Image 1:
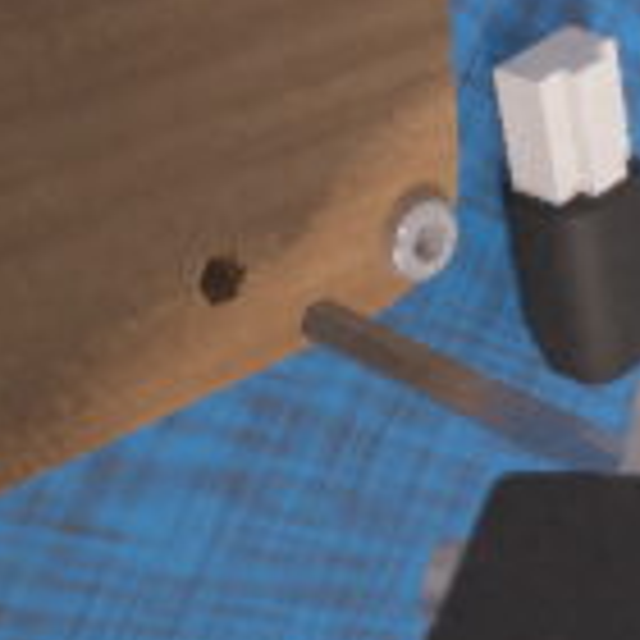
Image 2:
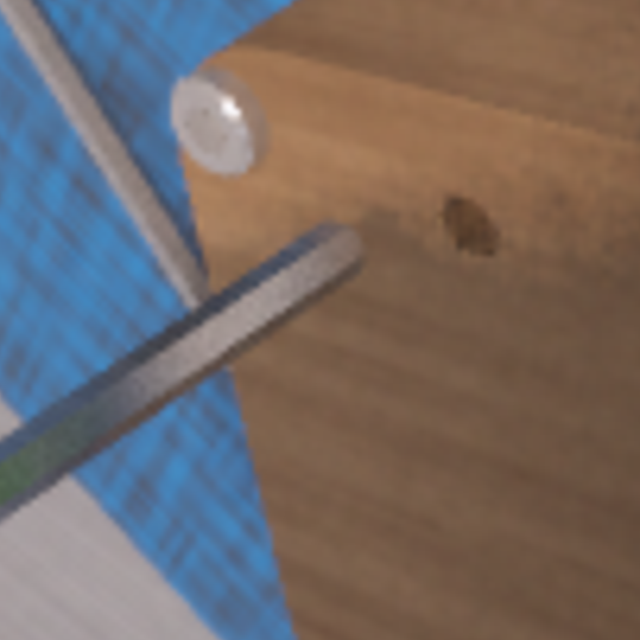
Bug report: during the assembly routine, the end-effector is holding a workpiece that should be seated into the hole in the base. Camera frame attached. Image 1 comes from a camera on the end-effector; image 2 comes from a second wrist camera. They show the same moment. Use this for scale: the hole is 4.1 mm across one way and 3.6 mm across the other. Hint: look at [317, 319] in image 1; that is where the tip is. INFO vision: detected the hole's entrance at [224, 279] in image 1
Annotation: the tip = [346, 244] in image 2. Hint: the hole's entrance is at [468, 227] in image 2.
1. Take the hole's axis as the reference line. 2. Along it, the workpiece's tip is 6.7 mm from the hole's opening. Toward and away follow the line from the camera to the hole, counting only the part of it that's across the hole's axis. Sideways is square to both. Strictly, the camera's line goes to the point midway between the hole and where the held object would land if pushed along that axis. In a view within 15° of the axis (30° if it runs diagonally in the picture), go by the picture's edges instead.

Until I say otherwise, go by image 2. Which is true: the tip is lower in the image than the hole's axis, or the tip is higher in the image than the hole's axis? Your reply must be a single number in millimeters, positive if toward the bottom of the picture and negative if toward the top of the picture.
-3.2

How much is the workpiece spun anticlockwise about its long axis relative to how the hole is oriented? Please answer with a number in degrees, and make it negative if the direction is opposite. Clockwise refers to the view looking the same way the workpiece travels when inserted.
4

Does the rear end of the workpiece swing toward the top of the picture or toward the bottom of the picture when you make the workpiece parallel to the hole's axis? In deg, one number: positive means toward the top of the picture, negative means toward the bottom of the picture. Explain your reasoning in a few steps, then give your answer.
Tip at [346, 244]
20 mm back along its center line: [83, 423]
If it were straight, that would be at [84, 433]
The difference has a component of 8.2 px toward the top of the picture
At about 19.64 px/mm, that's 8.2 / 19.64 = 0.4 mm
Its rear end leans asin(0.4 / 20) = 1° that way, so its tip points toward the bottom of the picture
=> -1

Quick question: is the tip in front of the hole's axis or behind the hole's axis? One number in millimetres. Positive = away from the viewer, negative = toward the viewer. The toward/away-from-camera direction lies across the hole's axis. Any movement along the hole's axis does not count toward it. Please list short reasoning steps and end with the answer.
Image 2: tip at [346, 244], hole at [468, 227]
Image 1: tip at [317, 319], hole at [224, 279]
Let g be the gap along the axis, d the offset away from image 2's camera, and s the offset downward in image 2
s ≈ -3.2 mm
In image 2 it looks 5.7 mm out along the axis: 0.8 g + 0.61 d + 0.01 s = 5.7
In image 1 it looks 0.0 mm across the axis (down is positive): -0.98 d - 0.17 s = 0.0
Solving: g = 6.7 mm, d = 0.6 mm
=> 0.6
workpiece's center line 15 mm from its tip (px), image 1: [467, 392]
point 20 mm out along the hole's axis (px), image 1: [420, 364]
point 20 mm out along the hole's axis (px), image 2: [216, 413]
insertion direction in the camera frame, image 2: [0.78, -0.49, 0.39]
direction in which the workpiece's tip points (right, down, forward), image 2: [0.79, -0.46, 0.42]
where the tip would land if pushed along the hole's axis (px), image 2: [427, 185]
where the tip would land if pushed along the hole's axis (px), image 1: [255, 292]

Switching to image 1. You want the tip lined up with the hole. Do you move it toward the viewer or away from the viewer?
toward

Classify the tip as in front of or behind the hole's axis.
behind
